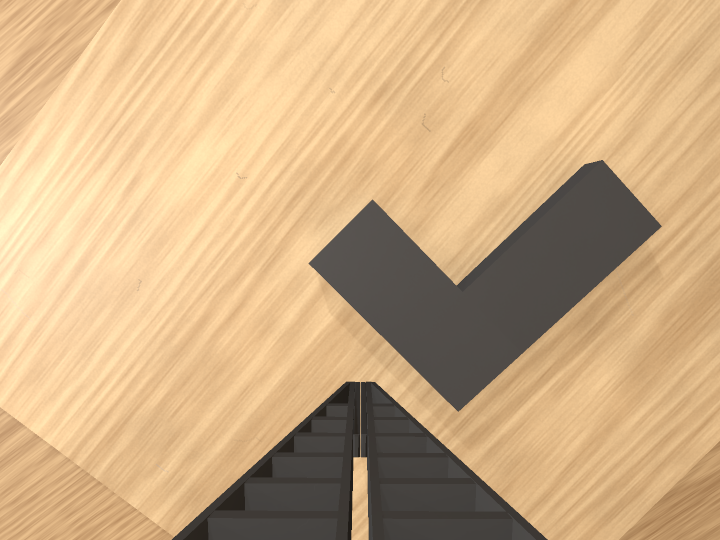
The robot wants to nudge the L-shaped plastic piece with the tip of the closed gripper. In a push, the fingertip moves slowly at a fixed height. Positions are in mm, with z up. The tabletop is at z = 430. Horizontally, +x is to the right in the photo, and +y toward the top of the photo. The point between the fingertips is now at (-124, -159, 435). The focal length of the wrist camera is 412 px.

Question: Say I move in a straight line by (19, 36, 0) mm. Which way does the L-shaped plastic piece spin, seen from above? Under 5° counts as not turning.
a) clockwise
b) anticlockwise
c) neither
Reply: a

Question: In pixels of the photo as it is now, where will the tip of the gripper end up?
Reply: (416, 288)
